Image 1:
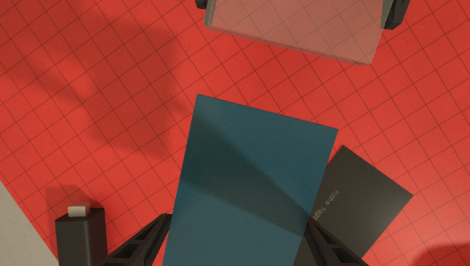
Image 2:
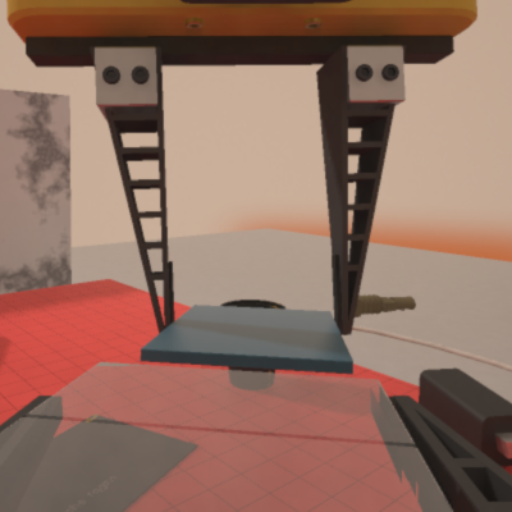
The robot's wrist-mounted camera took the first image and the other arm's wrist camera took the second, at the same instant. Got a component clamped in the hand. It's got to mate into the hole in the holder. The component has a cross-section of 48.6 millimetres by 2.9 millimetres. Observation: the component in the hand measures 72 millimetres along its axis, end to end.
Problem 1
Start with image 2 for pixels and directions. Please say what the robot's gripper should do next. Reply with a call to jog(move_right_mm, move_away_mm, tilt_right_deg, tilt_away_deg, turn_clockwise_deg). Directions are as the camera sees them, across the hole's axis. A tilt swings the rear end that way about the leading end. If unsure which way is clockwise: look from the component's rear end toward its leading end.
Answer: jog(0.0, -0.1, 0, 0, 0)
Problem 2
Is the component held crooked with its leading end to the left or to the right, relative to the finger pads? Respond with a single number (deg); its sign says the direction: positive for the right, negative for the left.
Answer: -13
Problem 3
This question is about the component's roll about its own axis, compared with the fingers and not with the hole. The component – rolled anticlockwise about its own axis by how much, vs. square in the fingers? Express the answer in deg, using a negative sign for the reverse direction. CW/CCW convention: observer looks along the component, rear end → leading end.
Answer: 4
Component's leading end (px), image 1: (266, 111)
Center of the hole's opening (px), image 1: (284, 46)
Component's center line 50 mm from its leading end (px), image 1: (232, 237)
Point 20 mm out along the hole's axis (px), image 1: (268, 106)
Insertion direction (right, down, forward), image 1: [0.24, -0.95, -0.20]
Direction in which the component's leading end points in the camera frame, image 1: [0.23, -0.95, -0.20]
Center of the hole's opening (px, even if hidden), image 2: (234, 389)
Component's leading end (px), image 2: (244, 361)
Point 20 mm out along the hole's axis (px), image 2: (243, 362)
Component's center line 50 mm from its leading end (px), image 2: (257, 322)
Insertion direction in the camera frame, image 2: [-0.12, -0.05, -0.99]
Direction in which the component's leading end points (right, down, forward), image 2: [-0.12, -0.05, -0.99]
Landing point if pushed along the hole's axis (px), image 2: (234, 389)
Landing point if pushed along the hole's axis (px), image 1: (284, 46)
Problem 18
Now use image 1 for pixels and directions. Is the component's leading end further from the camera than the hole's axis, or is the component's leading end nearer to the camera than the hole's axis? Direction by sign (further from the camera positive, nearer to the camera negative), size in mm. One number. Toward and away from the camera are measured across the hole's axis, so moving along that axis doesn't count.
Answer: 0
